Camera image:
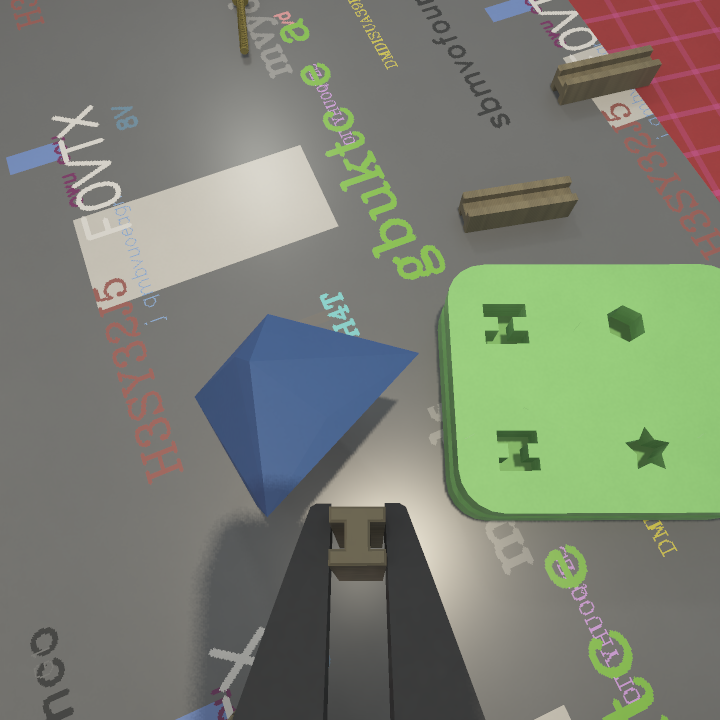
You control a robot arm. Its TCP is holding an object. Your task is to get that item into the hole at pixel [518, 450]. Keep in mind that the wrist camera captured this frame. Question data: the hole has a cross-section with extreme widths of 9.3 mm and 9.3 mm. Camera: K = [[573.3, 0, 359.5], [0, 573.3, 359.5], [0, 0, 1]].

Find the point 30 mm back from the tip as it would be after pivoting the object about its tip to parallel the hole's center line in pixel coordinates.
(361, 554)
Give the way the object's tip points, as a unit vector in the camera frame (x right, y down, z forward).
[0.02, 0.42, 0.91]
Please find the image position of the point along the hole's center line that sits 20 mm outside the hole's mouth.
(545, 430)
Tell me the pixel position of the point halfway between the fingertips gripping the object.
(358, 512)
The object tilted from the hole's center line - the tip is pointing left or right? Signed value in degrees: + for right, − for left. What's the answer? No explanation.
+1.3
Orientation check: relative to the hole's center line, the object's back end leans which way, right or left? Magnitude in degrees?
Left, 1.3°
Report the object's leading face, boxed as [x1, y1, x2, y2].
[339, 536, 382, 581]
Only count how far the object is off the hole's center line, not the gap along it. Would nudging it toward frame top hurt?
No
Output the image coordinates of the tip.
(361, 558)
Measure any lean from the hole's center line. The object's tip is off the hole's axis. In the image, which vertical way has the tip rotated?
Down
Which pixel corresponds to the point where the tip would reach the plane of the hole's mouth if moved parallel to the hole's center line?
(360, 559)
